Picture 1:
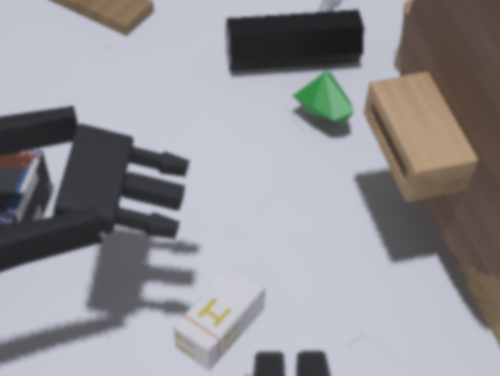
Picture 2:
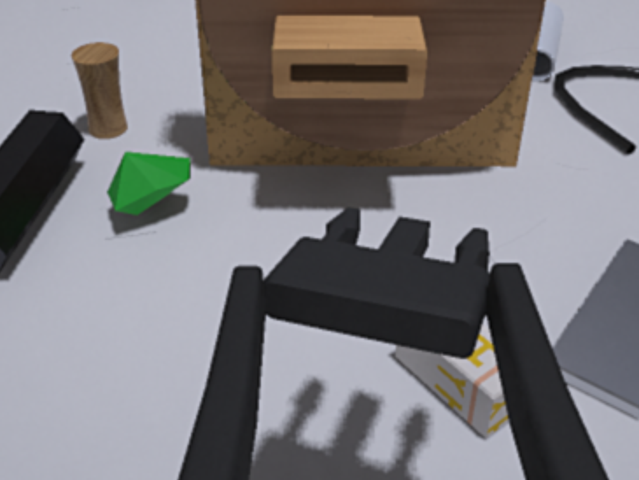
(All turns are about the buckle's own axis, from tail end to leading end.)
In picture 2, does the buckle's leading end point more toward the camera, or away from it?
Away
